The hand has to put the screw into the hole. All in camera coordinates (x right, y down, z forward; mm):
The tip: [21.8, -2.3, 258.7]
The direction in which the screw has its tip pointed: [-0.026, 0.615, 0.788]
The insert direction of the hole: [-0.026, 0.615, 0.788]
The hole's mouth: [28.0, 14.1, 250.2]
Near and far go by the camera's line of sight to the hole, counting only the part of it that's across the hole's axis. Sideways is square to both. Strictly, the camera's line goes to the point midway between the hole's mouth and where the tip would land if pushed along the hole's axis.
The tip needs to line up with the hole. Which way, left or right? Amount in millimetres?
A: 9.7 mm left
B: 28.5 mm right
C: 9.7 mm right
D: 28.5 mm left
C
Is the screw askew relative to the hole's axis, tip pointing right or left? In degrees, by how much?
0°
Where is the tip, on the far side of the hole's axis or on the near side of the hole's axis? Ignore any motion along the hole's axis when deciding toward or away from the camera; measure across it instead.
far side
